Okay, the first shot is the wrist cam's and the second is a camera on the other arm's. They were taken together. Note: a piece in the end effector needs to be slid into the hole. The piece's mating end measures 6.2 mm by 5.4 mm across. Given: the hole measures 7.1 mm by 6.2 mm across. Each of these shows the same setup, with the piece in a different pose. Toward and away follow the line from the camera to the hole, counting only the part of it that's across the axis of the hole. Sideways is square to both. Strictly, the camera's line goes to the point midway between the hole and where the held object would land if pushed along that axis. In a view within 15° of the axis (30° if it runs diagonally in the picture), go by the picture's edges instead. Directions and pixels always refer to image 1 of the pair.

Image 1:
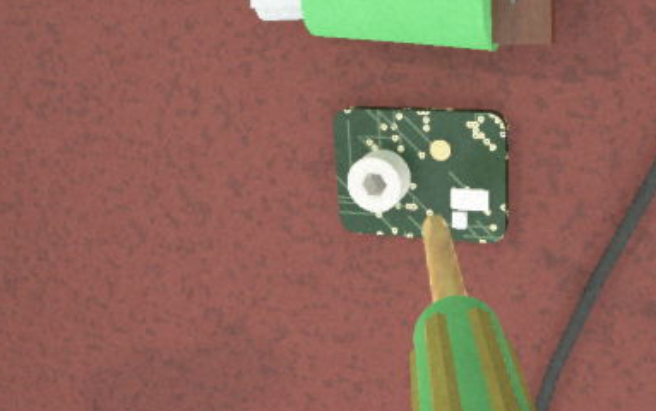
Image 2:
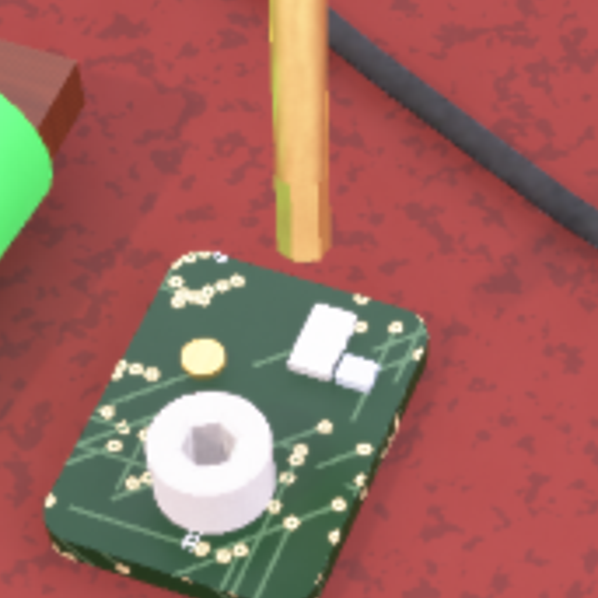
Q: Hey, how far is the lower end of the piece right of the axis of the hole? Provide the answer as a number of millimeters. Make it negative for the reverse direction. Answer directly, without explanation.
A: 20.6
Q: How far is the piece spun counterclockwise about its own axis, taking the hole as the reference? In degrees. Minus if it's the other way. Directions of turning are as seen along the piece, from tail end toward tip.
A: -2
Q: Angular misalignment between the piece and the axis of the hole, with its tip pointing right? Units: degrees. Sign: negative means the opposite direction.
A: -19
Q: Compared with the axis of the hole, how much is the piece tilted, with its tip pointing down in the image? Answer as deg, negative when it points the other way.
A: 7
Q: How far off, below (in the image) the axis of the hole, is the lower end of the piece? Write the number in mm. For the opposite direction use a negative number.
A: 3.9
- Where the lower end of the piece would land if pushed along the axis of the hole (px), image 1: (449, 208)
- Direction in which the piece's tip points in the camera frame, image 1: [0.00, -0.27, 0.96]

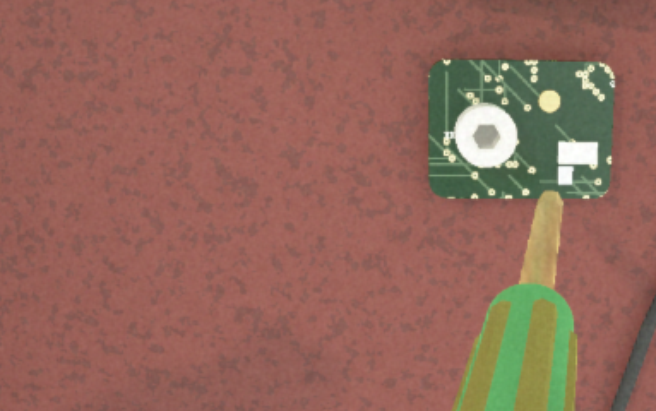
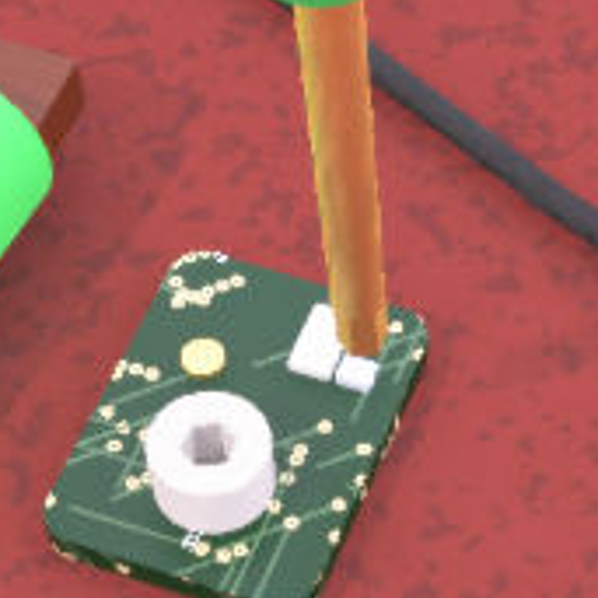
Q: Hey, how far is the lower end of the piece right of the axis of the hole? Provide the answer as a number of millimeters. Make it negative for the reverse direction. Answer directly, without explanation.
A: 15.0
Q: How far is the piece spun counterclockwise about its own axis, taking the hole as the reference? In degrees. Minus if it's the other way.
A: 0
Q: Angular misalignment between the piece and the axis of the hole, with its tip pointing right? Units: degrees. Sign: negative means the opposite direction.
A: 11
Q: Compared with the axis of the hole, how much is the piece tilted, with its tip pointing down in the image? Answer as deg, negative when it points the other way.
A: -3
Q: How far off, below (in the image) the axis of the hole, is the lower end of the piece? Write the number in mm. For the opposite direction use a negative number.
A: 14.1
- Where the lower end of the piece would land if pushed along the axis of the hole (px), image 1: (545, 194)
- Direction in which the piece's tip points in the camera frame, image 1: [0.23, -0.32, 0.92]

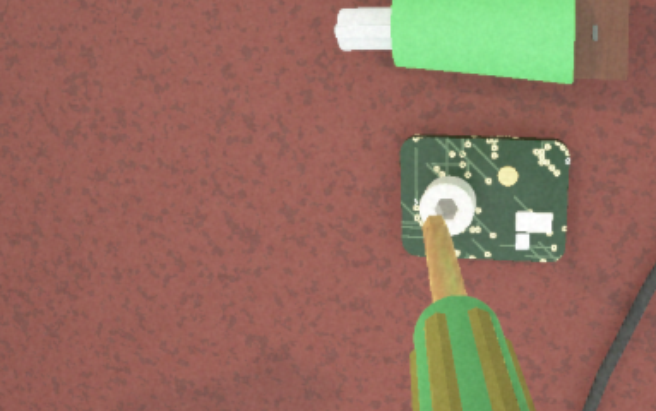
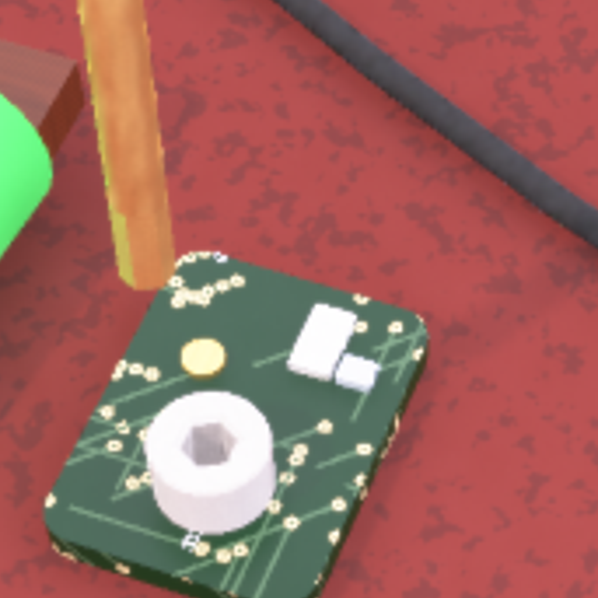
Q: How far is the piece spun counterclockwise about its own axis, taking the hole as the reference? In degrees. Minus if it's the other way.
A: -1
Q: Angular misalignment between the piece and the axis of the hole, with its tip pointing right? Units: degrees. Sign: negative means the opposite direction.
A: -8
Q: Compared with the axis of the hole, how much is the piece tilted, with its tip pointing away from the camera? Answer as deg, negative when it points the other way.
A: 8
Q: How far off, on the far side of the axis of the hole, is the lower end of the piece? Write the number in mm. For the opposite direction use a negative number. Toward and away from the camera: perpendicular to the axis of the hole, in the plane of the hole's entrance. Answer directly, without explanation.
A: -4.5
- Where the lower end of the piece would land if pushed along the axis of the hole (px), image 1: (448, 194)
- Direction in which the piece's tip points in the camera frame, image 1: [0.00, -0.27, 0.96]

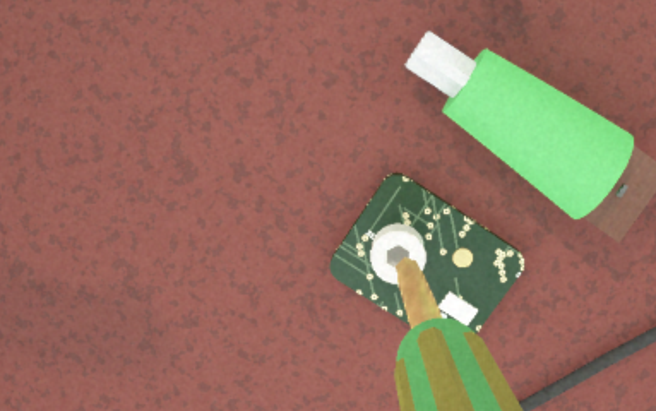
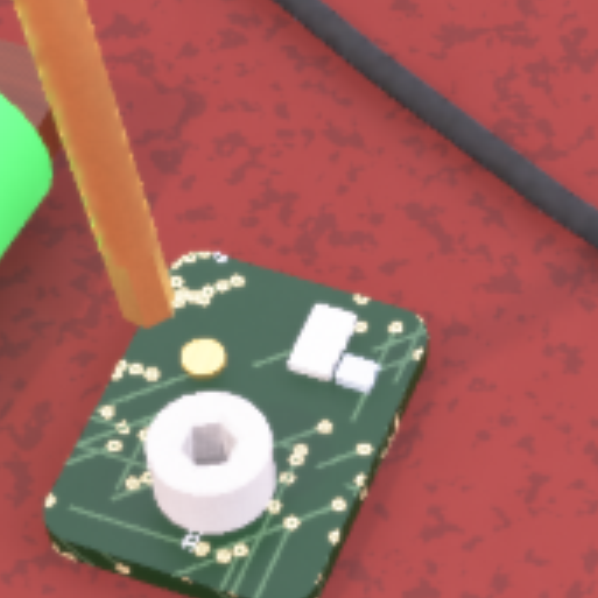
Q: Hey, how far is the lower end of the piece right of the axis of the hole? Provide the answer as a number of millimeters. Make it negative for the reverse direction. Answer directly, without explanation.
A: 2.2
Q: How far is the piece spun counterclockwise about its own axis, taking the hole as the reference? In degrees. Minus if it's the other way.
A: 18
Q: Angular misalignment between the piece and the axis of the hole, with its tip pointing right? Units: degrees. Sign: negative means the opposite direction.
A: -3
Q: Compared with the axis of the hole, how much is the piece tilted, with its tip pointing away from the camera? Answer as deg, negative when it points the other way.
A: 6
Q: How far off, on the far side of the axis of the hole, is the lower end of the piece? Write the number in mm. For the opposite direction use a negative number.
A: -3.9
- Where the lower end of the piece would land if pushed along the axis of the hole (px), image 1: (405, 243)
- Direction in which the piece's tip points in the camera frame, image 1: [-0.05, -0.18, 0.98]
